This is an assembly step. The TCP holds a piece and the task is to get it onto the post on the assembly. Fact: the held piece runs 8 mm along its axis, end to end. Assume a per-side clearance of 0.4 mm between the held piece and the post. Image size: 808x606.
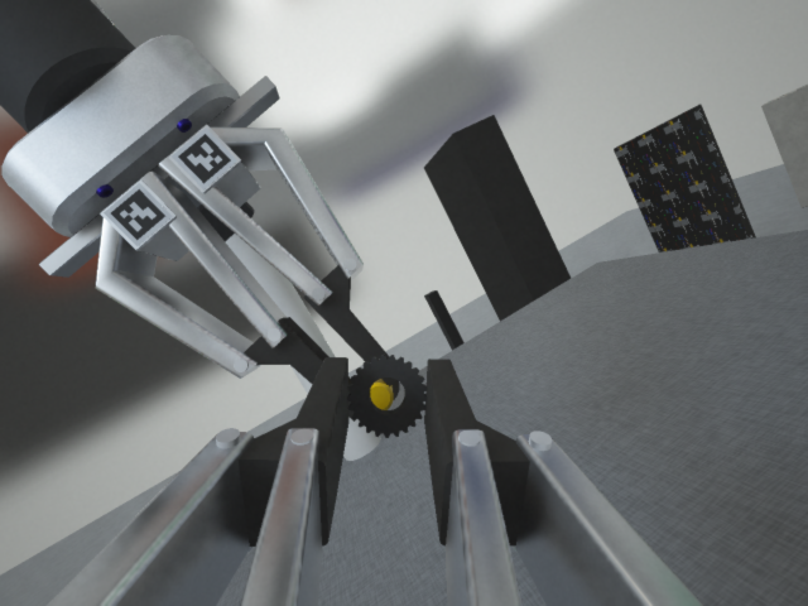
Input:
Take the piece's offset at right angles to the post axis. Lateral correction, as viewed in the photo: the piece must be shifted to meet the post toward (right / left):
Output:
Left
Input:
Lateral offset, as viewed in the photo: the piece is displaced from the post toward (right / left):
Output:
Right
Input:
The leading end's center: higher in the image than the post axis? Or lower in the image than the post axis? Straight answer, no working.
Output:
Higher
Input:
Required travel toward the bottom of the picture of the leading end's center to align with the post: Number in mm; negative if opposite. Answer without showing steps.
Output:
2.6
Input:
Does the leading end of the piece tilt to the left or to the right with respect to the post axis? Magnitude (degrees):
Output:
0.0°
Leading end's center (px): [387, 392]
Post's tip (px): [378, 398]
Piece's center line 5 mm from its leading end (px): [387, 394]
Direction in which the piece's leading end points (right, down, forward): [-0.04, 0.11, 0.99]
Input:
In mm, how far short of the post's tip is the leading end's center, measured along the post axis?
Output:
Unclear when looking along the axis: probably 0 to 13 mm. A side view would settle it.
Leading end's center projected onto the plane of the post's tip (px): [387, 390]
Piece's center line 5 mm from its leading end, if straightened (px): [387, 394]
